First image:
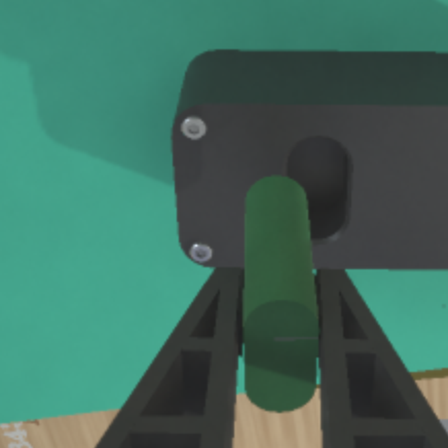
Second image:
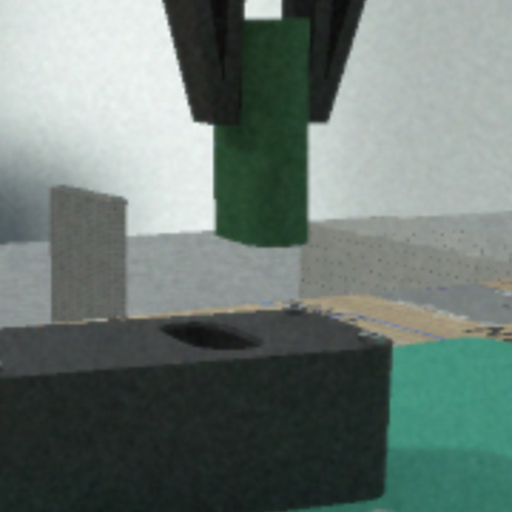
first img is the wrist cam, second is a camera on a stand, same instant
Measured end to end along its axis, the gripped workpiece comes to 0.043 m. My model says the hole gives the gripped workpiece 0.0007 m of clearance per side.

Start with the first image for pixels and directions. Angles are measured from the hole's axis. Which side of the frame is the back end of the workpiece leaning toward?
Right

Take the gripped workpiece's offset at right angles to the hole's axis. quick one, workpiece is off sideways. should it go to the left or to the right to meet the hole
to the right

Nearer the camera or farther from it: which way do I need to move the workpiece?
Farther from it.
